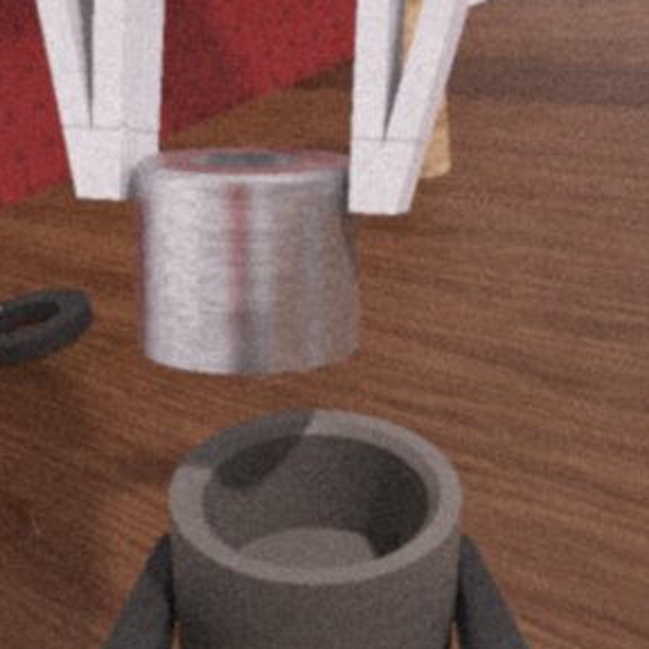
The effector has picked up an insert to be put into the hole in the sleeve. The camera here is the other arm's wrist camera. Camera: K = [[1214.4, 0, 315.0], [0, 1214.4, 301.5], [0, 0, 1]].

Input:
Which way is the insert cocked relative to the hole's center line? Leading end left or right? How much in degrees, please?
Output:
Left, 0.8°
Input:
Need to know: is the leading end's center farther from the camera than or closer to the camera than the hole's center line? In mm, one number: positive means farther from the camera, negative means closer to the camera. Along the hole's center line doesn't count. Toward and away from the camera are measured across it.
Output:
9.2
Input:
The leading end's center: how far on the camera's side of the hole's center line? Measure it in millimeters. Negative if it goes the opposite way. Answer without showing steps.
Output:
-9.2
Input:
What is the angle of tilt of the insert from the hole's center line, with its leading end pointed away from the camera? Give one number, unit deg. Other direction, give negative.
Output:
-13.0
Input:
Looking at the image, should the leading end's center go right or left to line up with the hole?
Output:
Right
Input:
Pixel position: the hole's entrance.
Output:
(315, 488)
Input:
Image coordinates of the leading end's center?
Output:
(248, 341)
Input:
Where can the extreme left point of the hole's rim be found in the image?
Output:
(201, 490)
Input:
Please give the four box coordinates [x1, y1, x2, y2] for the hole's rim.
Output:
[201, 426, 429, 560]
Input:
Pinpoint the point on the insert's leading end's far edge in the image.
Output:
(250, 313)
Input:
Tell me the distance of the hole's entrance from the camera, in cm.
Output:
11.7 cm
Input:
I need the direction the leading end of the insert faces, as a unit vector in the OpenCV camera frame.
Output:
[-0.01, 0.97, 0.24]
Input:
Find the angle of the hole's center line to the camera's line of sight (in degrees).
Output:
54.3°
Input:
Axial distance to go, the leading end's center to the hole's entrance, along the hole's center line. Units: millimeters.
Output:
11.0 mm
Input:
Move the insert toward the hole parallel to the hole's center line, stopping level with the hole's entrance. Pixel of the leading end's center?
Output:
(251, 436)
